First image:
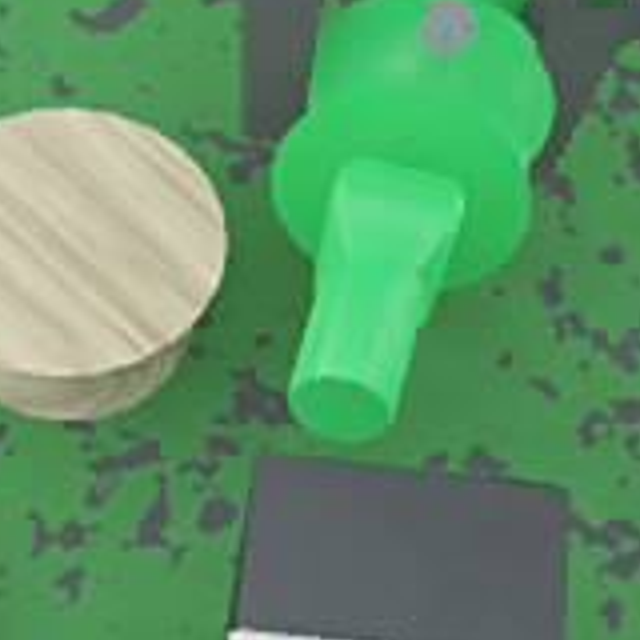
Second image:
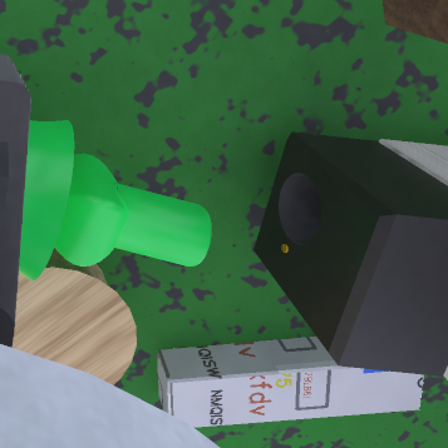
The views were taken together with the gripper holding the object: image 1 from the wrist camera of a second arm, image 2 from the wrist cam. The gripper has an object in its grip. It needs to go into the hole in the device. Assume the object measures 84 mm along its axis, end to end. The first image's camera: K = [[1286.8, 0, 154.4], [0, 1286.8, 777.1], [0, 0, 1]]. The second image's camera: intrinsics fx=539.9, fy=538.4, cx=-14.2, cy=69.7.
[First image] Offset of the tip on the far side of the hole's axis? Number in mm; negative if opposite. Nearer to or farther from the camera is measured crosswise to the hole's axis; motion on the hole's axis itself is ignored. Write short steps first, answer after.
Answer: The first image: tip at (339, 410), hole at (405, 561)
The second image: tip at (195, 235), hole at (298, 208)
Let g be the gap along the axis, d the offset away from the first image's camera, and s the offset to the right in the first image
s ≈ -10.0 mm
In the first image it looks 19.8 mm out along the axis: 0.88 g - 0.47 d - 0.02 s = 19.8
In the second image it looks 21.0 mm out along the axis: 0.85 g + 0.42 d - 0.31 s = 21.0
Solving: g = 21.6 mm, d = -1.2 mm
Answer: -1.2
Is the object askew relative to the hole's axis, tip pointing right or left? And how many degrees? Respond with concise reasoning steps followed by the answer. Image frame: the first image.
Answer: Tip at (339, 410)
50 mm back along its center line: (417, 129)
If it were straight, that would be at (364, 118)
The difference has a component of 54.4 px right
At about 6.92 px/mm, that's 54.4 / 6.92 = 7.9 mm
Its rear end leans asin(7.9 / 50) = 9° that way, so its tip points left
Answer: 9° left
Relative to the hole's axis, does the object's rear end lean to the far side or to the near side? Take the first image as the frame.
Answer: far side
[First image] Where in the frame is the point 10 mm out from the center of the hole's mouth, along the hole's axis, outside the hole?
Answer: (409, 493)
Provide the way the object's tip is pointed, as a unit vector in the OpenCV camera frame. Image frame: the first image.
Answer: [-0.27, 0.91, -0.31]
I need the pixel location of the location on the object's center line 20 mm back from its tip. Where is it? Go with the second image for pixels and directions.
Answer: (115, 214)
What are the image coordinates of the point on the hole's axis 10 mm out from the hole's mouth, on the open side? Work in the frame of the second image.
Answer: (255, 203)
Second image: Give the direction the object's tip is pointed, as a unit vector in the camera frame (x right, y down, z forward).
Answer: [0.96, 0.26, 0.05]
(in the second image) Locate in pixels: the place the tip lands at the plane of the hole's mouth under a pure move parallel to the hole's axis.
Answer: (286, 245)
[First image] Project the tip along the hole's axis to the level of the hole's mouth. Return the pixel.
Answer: (327, 553)
